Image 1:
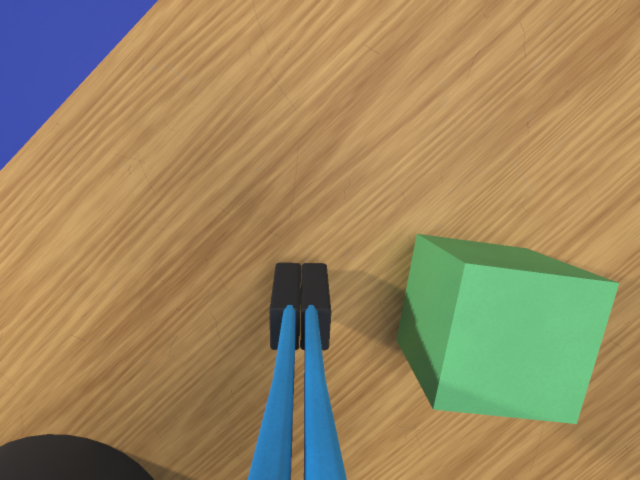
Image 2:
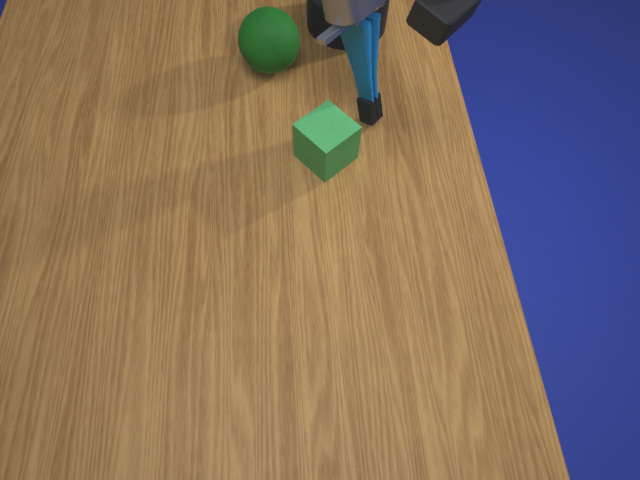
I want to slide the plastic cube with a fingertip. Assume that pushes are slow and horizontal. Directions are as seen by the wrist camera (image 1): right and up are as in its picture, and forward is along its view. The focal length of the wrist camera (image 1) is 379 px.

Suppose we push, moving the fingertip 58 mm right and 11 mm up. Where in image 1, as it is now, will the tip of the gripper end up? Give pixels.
(447, 254)

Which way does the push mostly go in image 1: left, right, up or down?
right

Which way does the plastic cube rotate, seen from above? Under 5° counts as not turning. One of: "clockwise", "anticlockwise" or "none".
clockwise
